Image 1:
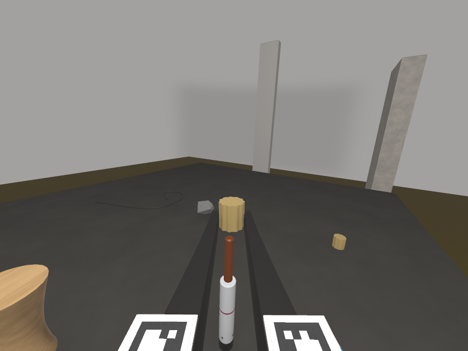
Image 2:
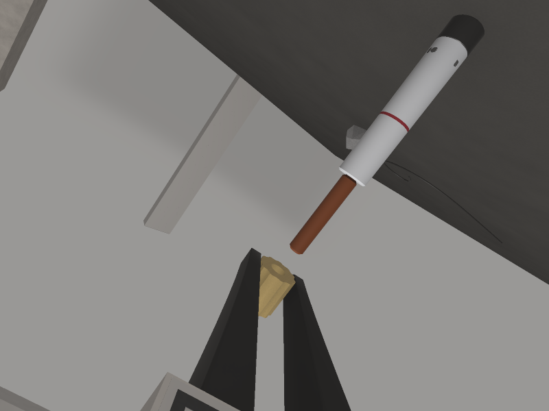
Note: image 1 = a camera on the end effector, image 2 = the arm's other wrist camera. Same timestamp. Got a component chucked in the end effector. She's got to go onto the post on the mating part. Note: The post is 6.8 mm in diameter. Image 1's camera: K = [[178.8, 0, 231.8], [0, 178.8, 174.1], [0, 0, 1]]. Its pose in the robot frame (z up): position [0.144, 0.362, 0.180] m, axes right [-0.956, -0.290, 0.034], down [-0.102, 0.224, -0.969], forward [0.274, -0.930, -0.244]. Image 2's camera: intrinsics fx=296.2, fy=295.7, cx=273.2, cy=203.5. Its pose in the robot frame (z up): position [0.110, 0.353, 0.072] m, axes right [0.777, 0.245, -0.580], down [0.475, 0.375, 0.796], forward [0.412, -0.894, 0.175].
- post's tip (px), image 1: (229, 237)
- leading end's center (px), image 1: (231, 225)
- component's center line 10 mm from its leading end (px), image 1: (231, 212)
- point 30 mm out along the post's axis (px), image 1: (230, 198)
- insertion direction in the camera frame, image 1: [-0.03, 0.97, 0.24]
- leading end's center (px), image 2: (278, 269)
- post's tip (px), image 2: (294, 250)
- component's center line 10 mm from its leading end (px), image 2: (265, 287)
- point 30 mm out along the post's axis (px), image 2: (254, 303)
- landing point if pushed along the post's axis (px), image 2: (293, 250)
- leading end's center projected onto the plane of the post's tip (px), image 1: (230, 238)
